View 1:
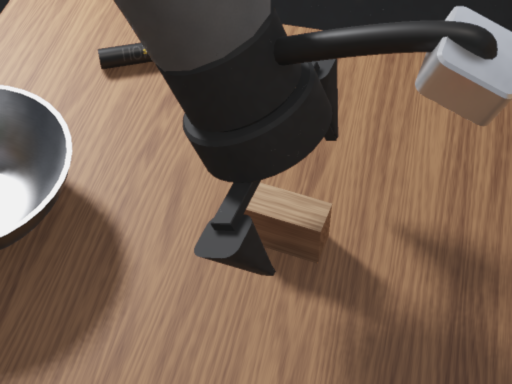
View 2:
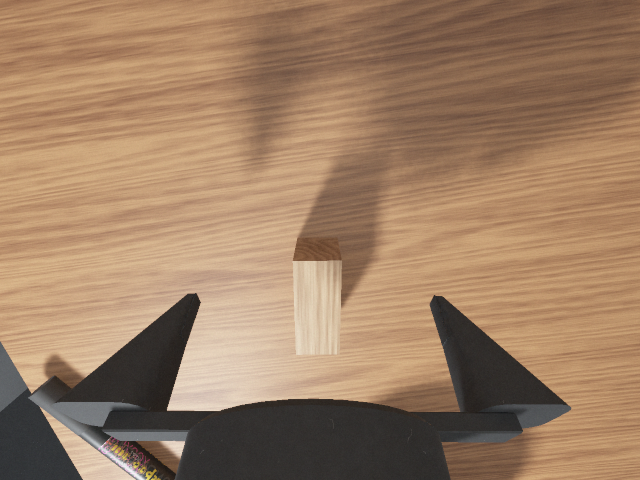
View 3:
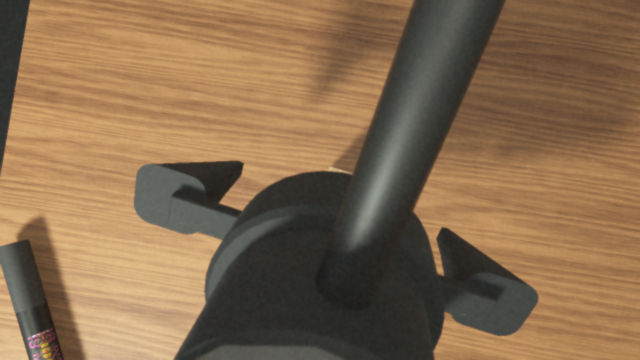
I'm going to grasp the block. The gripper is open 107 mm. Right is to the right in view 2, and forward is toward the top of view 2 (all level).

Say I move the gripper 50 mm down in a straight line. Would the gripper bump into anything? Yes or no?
Yes
